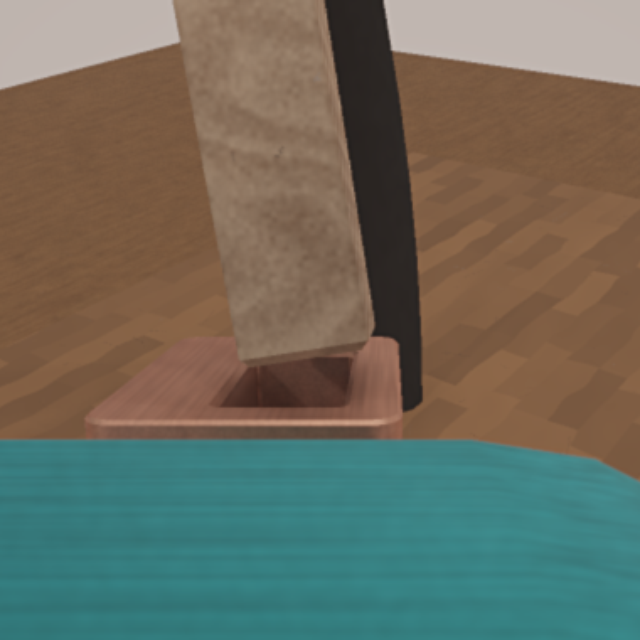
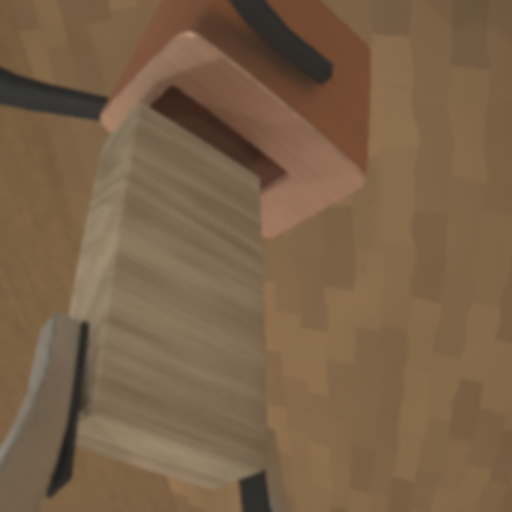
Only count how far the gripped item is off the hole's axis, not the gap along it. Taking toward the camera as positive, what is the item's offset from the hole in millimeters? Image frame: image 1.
5.4 mm
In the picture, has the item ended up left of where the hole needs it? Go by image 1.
No
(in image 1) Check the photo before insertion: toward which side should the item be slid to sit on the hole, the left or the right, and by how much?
The left, 4.0 mm
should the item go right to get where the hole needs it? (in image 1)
no
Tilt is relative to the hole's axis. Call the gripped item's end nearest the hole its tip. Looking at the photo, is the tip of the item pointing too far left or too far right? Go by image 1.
It's pointing too far right.
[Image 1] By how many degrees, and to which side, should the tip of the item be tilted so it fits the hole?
8° to the left
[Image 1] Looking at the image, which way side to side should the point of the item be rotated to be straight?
Left
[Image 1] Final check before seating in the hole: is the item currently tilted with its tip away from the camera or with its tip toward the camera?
It is tilted with its tip 7° toward the camera.
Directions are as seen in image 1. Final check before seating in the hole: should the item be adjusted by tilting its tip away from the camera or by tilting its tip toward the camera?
It should be adjusted by tilting its tip 7° away from the camera.
